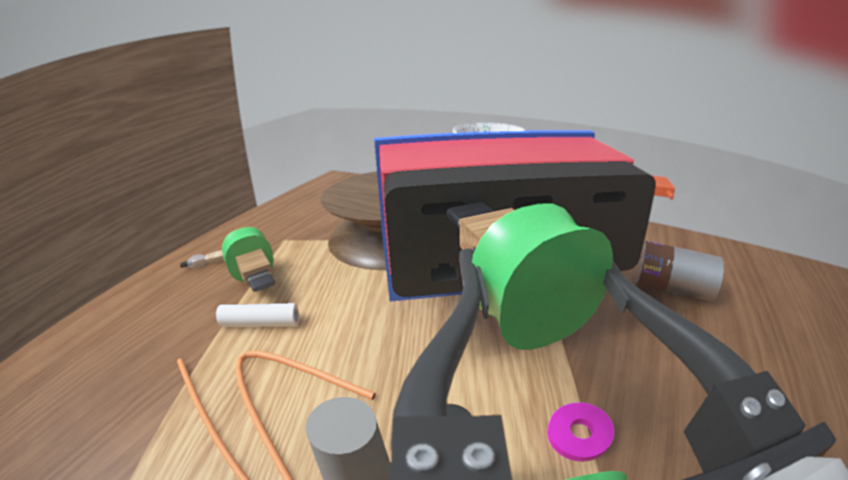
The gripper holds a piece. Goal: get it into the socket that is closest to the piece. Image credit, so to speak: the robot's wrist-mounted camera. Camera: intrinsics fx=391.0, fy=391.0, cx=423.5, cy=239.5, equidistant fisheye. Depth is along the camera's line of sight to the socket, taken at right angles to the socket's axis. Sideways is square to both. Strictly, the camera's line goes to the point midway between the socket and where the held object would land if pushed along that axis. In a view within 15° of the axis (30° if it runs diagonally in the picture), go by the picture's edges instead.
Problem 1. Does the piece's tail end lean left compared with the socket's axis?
no
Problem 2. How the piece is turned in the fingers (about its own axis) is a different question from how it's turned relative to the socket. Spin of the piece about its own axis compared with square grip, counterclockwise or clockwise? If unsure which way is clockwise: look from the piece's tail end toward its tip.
counterclockwise
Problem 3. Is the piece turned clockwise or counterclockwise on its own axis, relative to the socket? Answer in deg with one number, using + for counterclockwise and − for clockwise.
2
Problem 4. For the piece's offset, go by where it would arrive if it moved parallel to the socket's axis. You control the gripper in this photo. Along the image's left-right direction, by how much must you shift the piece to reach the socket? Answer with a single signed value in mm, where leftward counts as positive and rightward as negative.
+7.5 mm
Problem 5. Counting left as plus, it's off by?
-7.5 mm
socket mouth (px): (443, 208)
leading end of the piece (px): (465, 209)
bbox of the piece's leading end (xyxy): [446, 201, 483, 217]
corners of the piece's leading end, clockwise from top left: (446, 208), (483, 201), (483, 209), (447, 217)
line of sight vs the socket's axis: 25°
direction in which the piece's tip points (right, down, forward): [-0.33, -0.43, 0.84]
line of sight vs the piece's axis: 34°
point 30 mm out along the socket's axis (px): (458, 243)
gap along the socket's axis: 2.7 mm
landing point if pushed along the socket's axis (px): (463, 206)
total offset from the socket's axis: 8.2 mm
